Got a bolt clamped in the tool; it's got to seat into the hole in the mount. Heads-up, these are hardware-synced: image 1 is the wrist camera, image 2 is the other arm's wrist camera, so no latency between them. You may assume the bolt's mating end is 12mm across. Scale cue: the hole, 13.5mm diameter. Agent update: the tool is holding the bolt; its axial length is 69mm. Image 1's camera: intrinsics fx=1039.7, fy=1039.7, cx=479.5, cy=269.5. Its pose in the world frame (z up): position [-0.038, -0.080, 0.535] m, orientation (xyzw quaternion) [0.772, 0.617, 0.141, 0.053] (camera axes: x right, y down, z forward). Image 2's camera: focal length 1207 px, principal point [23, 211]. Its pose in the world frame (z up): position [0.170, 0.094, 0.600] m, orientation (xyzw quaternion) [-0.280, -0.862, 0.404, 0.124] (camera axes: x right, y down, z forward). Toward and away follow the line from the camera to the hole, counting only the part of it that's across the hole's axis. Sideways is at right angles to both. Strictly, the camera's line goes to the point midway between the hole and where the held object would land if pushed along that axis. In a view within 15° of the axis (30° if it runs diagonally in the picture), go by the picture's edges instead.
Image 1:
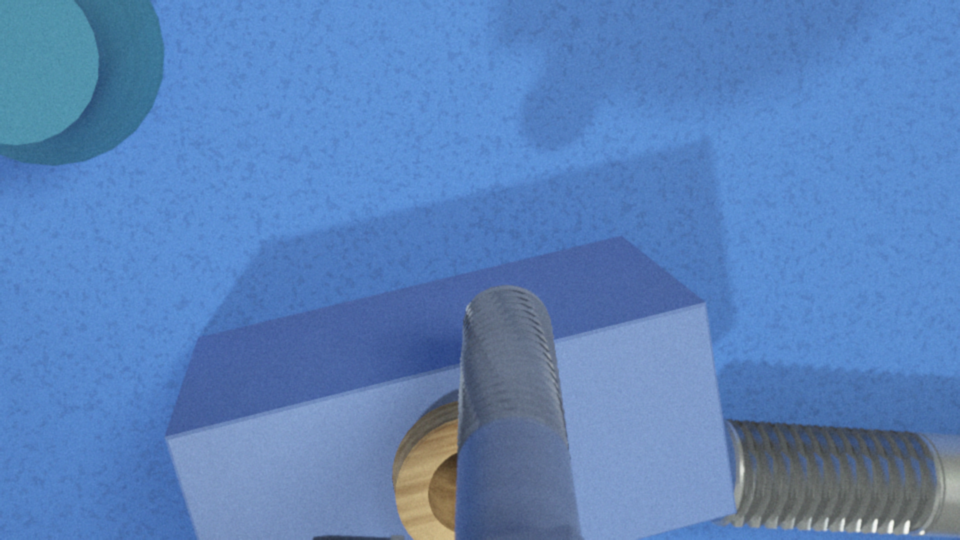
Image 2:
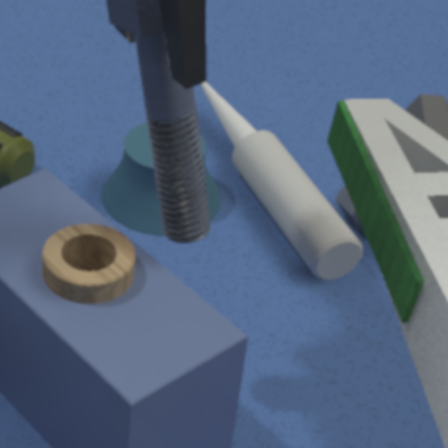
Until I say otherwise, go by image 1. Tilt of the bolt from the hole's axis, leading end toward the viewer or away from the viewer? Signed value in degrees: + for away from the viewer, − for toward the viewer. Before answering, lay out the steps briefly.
Leading end at [506, 323]
30 mm back along its center line: [512, 441]
If it were straight, that would be at [556, 410]
The difference has a component of 13.7 px away from the viewer
At about 8.56 px/mm, that's 13.7 / 8.56 = 1.6 mm
Its back end leans asin(1.6 / 30) = 3° that way, so its leading end points toward the viewer
Answer: -3
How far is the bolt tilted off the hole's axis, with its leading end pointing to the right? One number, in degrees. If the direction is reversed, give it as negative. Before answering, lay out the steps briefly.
Leading end at [506, 323]
30 mm back along its center line: [512, 441]
If it were straight, that would be at [556, 410]
The difference has a component of 52.5 px to the left
At about 9.41 px/mm, that's 52.5 / 9.41 = 5.6 mm
Its back end leans asin(5.6 / 30) = 11° that way, so its leading end points to the right
Answer: +11
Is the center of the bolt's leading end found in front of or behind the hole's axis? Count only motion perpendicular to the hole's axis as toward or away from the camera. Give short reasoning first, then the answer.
Image 1: leading end at [506, 323], hole at [475, 491]
Image 2: leading end at [187, 230], hole at [88, 252]
Let g be the gap along the axis, d the offset away from image 1's camera, and s the offset to the right in image 1
s ≈ 12.8 mm
In image 1 it looks -19.5 mm out along the axis: 0.47 g + 0.88 d - 0.08 s = -19.5
In image 2 it looks 6.3 mm out along the axis: 0.74 g - 0.51 d - 0.44 s = 6.3
Solving: g = 1.2 mm, d = -21.6 mm
Answer: In front
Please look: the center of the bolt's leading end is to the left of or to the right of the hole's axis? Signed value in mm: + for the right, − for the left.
+12.8
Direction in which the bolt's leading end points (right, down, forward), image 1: [0.00, -0.37, 0.93]
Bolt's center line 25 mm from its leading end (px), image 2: [175, 144]
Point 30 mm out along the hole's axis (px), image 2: [91, 153]
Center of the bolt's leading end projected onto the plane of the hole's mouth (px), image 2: [186, 233]
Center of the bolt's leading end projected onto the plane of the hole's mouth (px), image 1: [505, 321]
